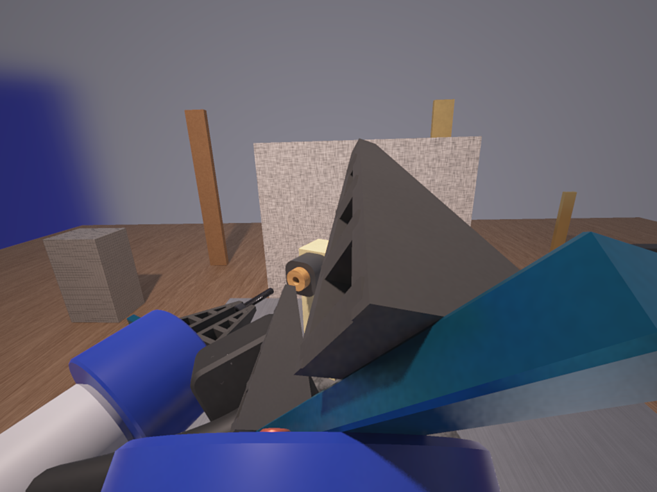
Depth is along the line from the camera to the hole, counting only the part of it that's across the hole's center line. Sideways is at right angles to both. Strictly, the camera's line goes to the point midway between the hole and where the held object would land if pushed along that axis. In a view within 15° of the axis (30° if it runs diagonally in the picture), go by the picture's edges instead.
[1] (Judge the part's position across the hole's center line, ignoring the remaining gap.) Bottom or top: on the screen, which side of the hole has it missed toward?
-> top
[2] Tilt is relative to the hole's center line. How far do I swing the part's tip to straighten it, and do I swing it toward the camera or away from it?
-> 6°, away from the camera
